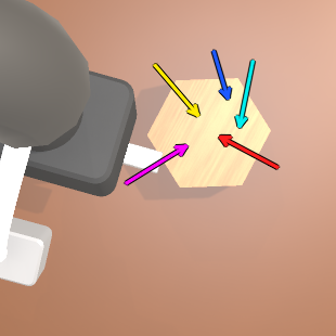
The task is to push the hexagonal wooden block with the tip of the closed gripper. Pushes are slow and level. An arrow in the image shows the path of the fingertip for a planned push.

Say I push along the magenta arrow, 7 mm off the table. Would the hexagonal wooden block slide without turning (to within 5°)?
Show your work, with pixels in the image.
The push goes from (126, 183) to (185, 146).
In the image, it goes mostly right.
The center of mass is at (209, 131).
The push's line passes through the center of mass.
Pushing right, through the center of mass, slides it with almost no turn.
Answer: Yes.
